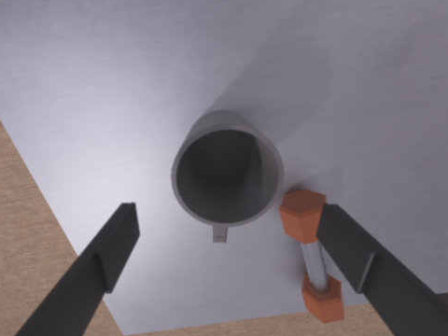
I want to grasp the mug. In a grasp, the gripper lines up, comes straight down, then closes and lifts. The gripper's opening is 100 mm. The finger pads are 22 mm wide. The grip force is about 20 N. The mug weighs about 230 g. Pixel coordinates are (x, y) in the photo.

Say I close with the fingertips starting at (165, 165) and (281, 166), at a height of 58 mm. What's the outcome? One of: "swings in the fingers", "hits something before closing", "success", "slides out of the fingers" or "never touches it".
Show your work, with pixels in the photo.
Way in: clear.
The fingers overlap it by 34 mm from their tips.
Width at the pads: 78 mm
Once gripped, the pads press on it head-on.
Weight: about 230 g
Center of mass: (222, 163), 5 mm horizontally from the middle of where it's gripped
The pads can hold that.
Answer: success
